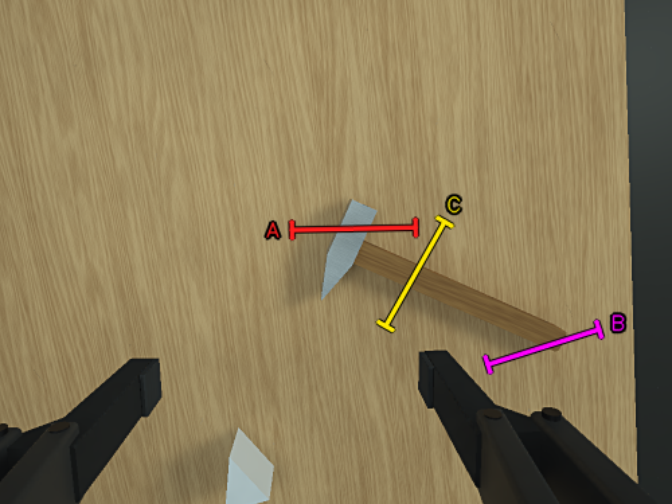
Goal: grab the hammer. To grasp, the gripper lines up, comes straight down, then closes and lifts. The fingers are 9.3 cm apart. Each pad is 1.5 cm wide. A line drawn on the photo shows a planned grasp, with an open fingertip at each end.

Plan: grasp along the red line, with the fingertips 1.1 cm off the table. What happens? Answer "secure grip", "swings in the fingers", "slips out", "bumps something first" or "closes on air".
secure grip
